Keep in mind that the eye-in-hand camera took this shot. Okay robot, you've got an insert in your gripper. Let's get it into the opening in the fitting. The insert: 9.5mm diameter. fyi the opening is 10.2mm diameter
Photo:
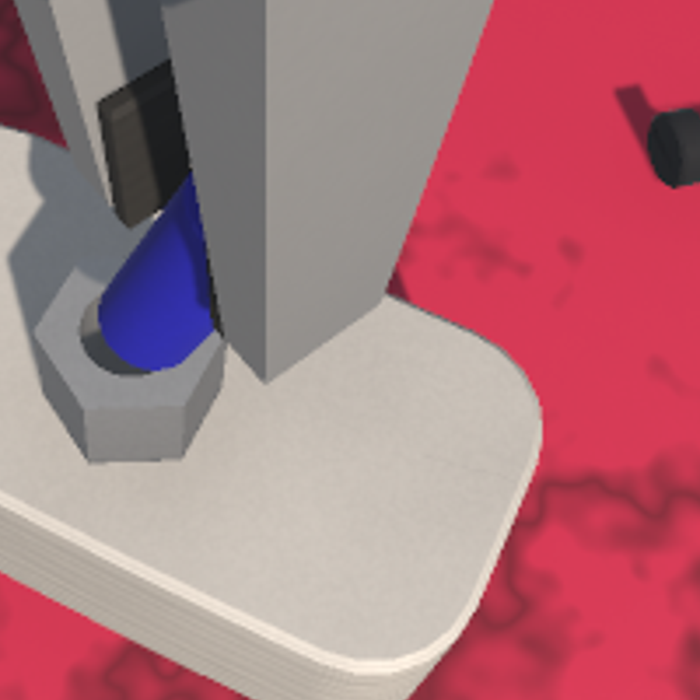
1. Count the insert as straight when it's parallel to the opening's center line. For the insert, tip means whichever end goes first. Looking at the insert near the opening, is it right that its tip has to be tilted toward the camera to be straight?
Yes
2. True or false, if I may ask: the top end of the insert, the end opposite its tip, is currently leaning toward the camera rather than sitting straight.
True
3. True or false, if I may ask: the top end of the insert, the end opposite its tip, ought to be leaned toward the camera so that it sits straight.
False
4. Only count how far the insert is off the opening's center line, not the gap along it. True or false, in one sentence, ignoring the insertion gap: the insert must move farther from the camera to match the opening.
True, it must move farther from the camera.
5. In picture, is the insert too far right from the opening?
Yes
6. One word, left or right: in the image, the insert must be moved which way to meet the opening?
left
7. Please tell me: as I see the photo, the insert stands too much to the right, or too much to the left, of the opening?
Too much to the right
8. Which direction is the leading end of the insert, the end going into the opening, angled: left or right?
left
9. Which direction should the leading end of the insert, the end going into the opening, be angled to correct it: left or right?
right
